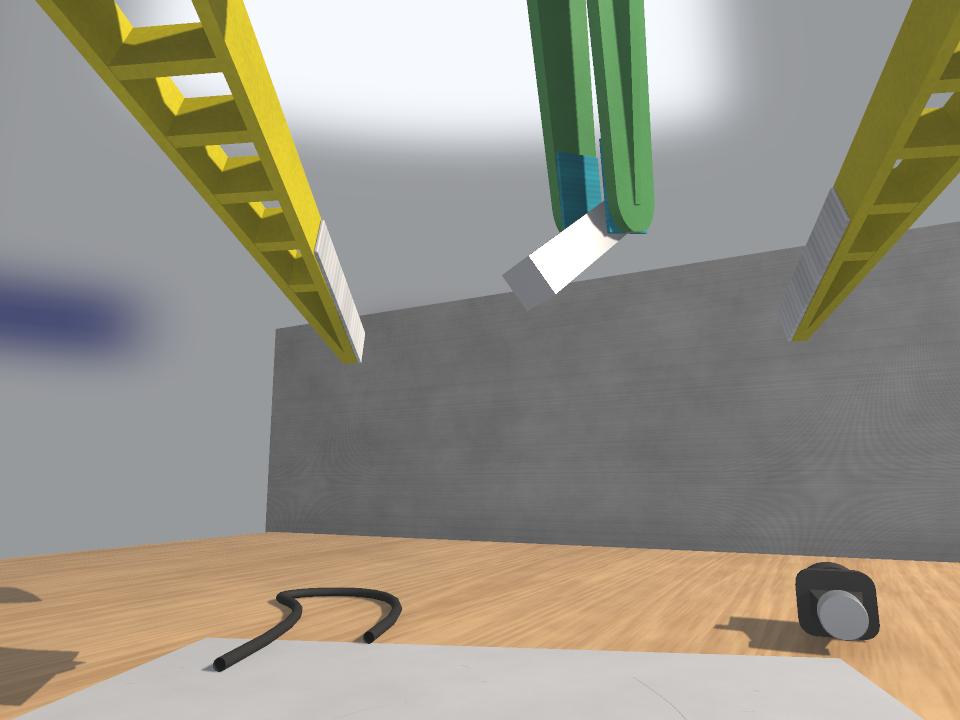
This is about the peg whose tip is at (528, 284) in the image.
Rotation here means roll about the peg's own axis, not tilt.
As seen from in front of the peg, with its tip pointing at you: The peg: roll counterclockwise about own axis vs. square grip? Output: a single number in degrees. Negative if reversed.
20
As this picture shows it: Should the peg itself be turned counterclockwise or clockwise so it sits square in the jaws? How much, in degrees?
clockwise, 20 degrees
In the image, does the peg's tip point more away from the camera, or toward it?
toward
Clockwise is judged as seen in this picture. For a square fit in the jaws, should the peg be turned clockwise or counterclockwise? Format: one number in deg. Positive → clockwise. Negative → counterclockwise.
20
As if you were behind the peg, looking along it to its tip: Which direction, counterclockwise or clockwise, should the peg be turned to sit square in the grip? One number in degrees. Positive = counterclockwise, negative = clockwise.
20
